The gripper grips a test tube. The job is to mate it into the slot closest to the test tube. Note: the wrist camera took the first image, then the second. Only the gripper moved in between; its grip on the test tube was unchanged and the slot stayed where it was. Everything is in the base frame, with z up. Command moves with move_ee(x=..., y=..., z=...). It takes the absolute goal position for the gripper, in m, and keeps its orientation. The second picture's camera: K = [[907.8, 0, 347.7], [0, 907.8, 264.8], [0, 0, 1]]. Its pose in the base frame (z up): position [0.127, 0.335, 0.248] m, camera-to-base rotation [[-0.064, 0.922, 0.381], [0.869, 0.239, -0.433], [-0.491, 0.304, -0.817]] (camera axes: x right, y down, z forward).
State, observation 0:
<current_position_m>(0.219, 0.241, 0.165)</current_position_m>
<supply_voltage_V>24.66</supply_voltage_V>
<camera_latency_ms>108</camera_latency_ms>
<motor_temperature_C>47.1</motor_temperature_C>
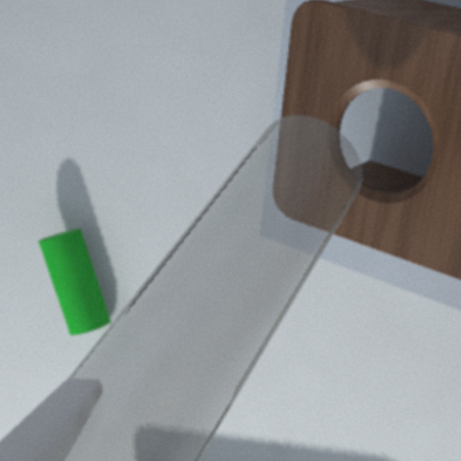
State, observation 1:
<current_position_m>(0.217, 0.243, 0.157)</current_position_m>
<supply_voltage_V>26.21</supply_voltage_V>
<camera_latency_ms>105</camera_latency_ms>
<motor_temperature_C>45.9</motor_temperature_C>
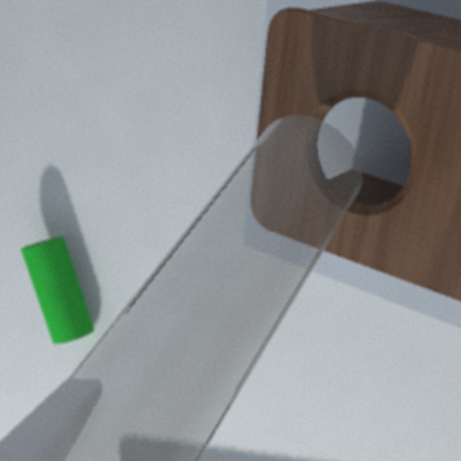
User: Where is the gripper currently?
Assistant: (0.217, 0.243, 0.157)

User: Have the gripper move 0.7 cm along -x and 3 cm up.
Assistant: move_ee(x=0.210, y=0.243, z=0.187)
